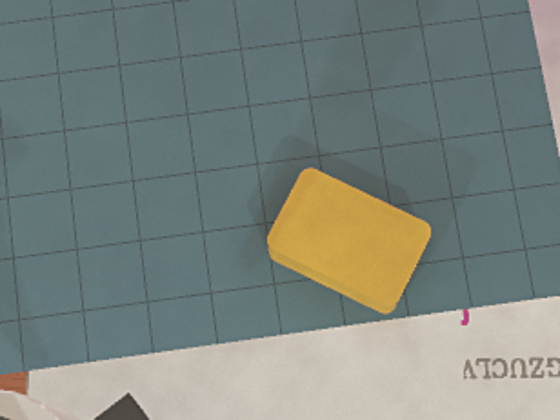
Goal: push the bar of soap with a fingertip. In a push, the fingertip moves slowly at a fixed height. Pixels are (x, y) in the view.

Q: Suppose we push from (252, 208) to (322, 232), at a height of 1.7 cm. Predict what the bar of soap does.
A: It slides along with almost no turn.
